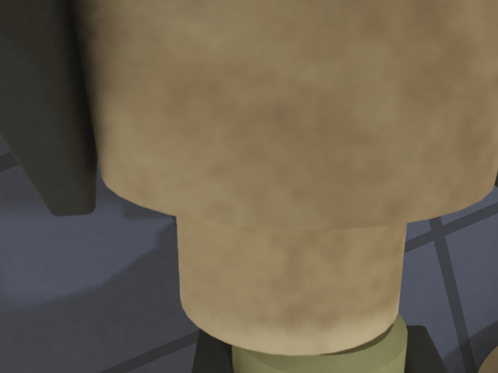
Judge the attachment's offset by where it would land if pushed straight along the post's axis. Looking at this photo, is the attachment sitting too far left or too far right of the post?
It's sitting too far left.
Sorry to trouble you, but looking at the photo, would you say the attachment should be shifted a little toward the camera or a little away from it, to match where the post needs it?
toward
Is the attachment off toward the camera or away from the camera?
away from the camera
